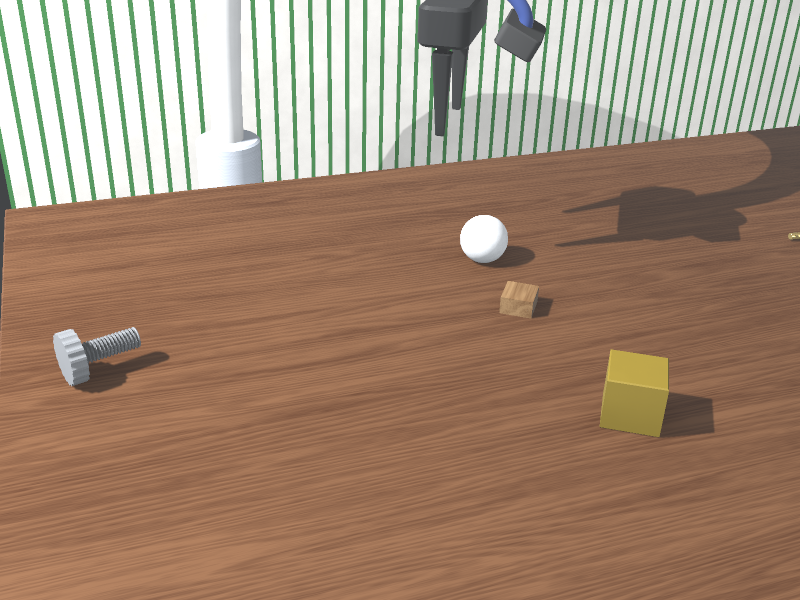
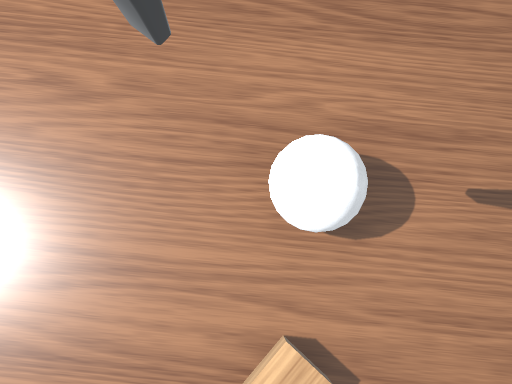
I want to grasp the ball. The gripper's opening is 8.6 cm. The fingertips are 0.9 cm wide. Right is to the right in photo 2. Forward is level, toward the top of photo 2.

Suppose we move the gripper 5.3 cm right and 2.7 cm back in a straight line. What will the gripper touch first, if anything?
Nothing
